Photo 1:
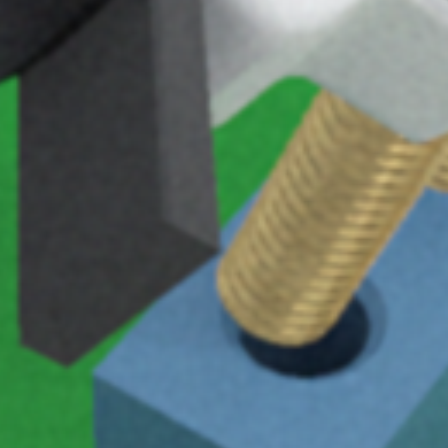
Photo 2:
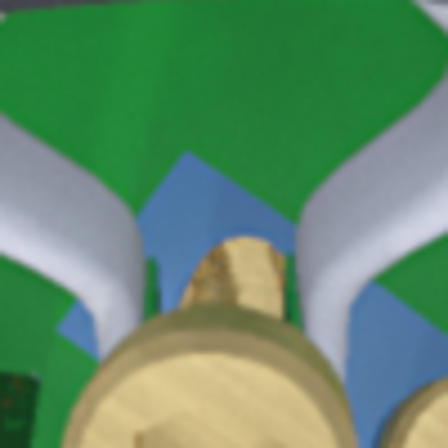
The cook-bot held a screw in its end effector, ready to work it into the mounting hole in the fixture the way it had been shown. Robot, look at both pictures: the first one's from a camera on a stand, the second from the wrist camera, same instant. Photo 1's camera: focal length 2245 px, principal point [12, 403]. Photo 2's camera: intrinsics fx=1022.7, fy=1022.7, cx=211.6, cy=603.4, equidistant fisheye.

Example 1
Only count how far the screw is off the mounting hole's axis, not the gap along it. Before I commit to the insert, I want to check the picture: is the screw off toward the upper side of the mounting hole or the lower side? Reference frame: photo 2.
It's off toward the upper side in the picture.
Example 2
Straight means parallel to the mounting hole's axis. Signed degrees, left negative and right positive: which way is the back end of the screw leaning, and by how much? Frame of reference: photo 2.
-3°
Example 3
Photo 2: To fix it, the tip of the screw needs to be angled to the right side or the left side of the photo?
It needs to be angled to the left side.
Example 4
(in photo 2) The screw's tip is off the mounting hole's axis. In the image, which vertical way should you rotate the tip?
Down
